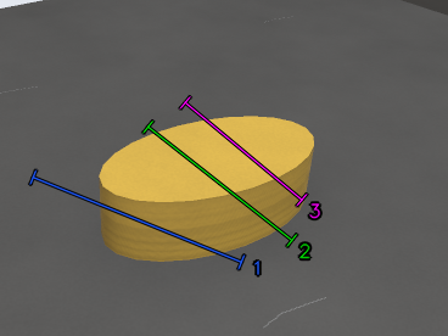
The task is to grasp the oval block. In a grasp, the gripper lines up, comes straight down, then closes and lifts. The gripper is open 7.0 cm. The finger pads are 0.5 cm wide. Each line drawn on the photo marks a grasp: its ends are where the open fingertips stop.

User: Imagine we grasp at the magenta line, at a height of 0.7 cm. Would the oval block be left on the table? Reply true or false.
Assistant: true
